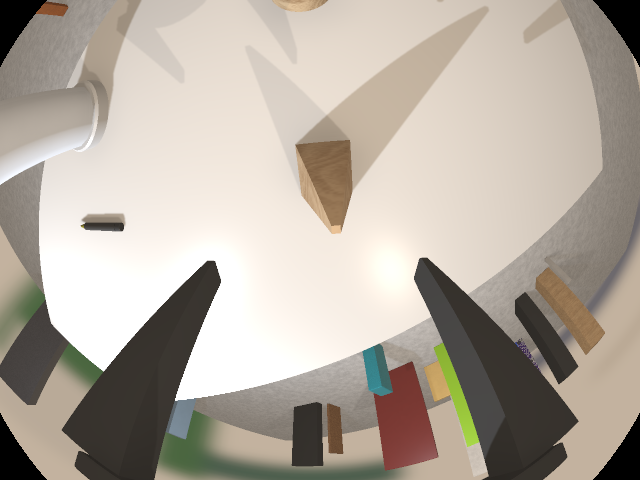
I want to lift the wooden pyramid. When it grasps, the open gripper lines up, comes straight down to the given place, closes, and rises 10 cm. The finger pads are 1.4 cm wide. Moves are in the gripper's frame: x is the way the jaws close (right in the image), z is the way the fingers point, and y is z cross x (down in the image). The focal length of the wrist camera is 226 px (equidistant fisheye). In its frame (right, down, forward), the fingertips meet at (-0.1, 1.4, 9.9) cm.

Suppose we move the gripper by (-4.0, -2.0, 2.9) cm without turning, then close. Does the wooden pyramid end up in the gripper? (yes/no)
no

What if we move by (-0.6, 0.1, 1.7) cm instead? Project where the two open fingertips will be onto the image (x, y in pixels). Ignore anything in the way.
(219, 252) and (393, 250)

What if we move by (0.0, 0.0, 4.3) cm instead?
(242, 228) and (391, 226)

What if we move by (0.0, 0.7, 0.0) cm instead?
(221, 281) and (413, 279)

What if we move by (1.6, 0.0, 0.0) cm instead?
(250, 271) and (444, 266)

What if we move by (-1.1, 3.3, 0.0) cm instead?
(217, 316) and (383, 316)

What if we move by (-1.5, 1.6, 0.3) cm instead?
(204, 290) and (380, 291)

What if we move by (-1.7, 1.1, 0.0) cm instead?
(194, 286) and (378, 287)

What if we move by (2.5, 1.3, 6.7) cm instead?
(286, 228) and (410, 227)
